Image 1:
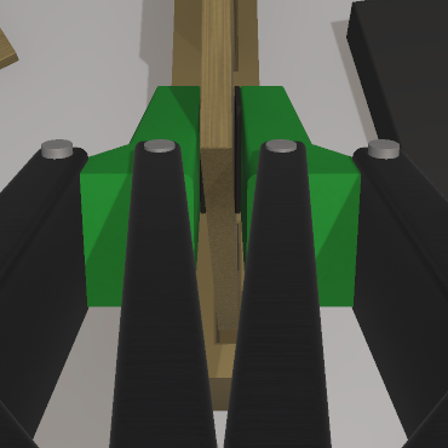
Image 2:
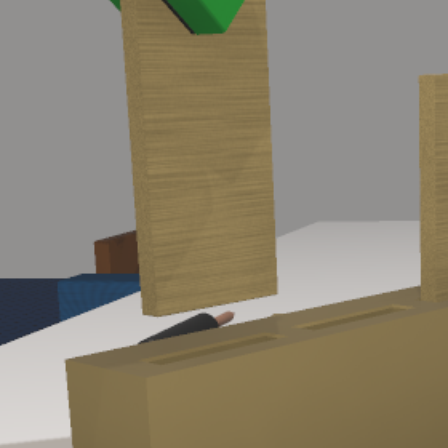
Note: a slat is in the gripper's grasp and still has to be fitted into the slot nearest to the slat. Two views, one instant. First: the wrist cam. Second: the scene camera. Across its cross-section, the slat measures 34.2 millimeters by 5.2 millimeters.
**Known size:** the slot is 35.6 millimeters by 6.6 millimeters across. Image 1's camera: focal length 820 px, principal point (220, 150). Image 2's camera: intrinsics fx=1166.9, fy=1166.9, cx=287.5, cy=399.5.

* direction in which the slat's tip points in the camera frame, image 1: [0.03, 0.50, 0.87]
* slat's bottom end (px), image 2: (212, 304)
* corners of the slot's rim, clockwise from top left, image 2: (142, 360), (265, 333), (284, 336), (161, 364)
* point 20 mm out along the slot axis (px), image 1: (226, 252)
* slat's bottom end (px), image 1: (227, 268)
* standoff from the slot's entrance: 10 mm
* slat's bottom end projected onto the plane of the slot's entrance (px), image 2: (215, 348)
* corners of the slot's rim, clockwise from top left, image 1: (216, 222), (238, 222), (240, 341), (215, 341)
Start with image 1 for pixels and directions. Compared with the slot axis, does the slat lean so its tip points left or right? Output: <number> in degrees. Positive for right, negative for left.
0.2
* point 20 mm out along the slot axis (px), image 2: (211, 256)
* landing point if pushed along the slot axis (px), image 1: (228, 281)
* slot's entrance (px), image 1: (227, 279)
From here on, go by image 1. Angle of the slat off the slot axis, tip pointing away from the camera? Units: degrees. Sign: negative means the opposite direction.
0.0
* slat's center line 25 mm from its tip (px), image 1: (225, 230)
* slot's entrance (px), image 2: (216, 347)
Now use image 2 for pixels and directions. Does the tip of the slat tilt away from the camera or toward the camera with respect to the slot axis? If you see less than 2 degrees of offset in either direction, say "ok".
ok
